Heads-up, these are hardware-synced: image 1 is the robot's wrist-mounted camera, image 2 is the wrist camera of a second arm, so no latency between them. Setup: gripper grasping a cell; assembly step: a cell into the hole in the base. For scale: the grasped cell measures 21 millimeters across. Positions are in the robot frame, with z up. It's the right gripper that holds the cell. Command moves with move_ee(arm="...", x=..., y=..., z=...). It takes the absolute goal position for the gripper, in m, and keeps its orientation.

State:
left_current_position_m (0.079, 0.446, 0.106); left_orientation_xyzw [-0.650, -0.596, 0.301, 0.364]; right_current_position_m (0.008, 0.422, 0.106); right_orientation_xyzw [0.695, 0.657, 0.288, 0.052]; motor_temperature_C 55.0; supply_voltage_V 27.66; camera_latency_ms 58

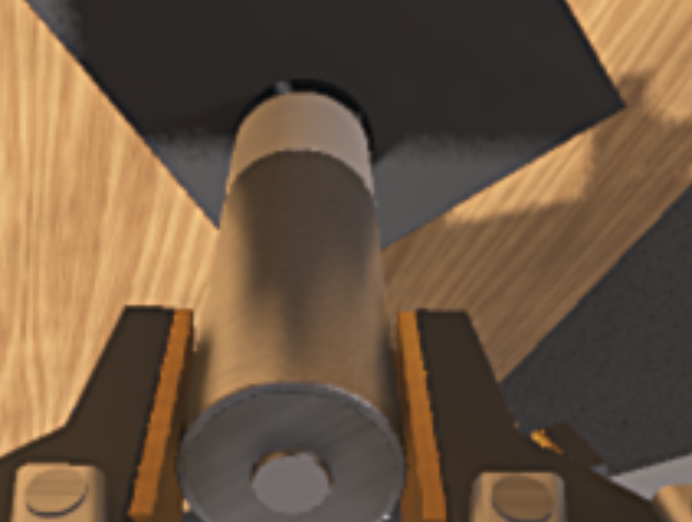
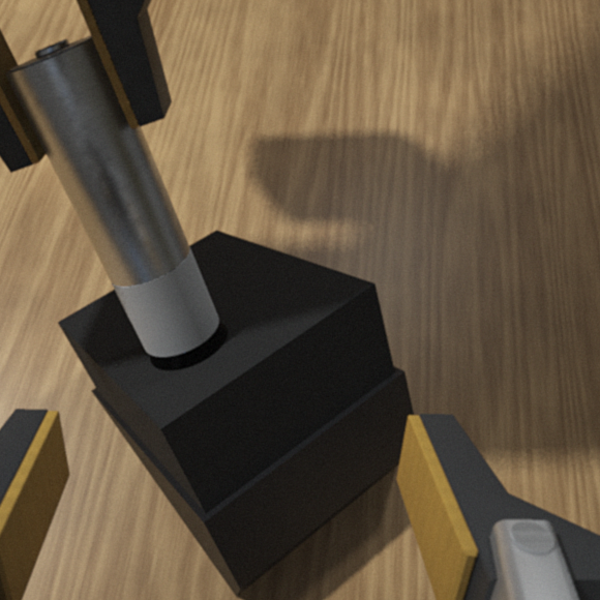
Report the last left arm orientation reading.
[-0.650, -0.596, 0.301, 0.364]
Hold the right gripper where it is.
move_ee(arm="right", x=0.008, y=0.422, z=0.106)
